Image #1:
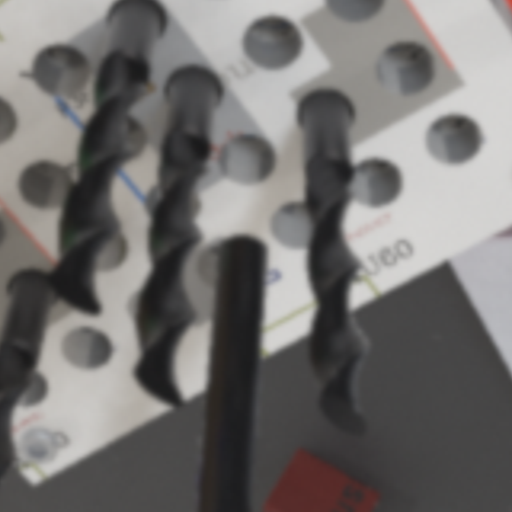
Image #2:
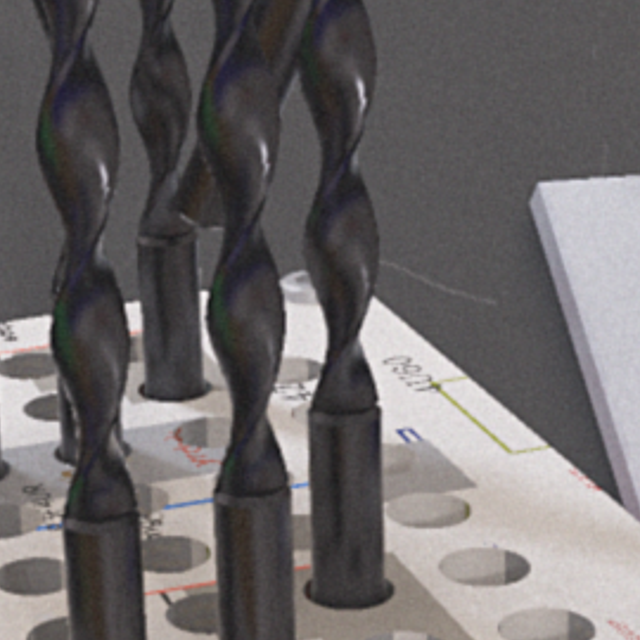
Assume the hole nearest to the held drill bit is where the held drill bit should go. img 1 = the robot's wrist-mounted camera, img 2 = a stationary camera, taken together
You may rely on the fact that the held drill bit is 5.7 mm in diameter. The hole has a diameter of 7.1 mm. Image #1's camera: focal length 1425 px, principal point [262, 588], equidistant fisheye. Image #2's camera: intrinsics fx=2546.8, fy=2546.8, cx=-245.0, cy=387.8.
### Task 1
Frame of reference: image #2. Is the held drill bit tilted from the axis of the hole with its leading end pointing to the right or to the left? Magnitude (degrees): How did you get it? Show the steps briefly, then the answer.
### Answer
Leading end at [200, 215]
10 mm back along its center line: [242, 118]
If it were straight, that would be at [195, 104]
The difference has a component of 46.0 px to the right
At about 11.87 px/mm, that's 46.0 / 11.87 = 3.9 mm
Its tail end leans asin(3.9 / 10) = 23° that way, so its leading end points to the left
Final answer: 23 deg left

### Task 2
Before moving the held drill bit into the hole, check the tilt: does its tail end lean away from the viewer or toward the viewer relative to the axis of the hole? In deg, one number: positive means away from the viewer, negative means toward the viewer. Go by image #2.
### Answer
-11
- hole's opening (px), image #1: [247, 159]
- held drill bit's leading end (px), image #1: [243, 245]
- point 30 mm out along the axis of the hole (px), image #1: [241, 292]
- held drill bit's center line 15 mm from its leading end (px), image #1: [234, 364]
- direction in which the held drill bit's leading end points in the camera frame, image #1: [0.06, -0.93, 0.35]
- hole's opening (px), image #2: [212, 432]
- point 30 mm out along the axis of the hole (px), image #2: [198, 113]
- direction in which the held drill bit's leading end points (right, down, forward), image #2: [-0.26, 0.79, 0.56]
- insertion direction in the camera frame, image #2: [0.11, 0.92, 0.37]
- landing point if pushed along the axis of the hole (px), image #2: [210, 432]
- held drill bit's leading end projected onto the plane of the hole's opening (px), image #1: [247, 158]
